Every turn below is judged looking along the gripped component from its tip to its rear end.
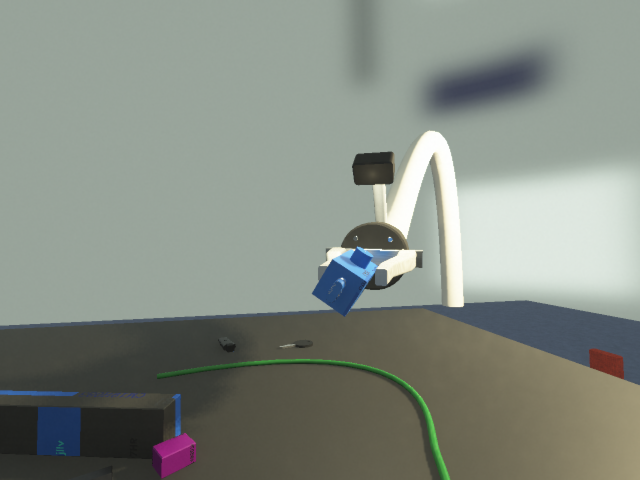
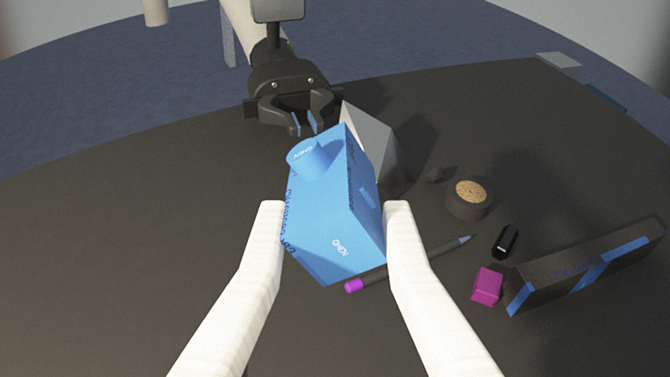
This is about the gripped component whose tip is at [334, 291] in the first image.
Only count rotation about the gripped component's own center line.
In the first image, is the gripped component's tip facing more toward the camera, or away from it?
toward
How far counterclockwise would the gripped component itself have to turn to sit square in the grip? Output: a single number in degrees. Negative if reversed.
31
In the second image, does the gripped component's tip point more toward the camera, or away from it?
away
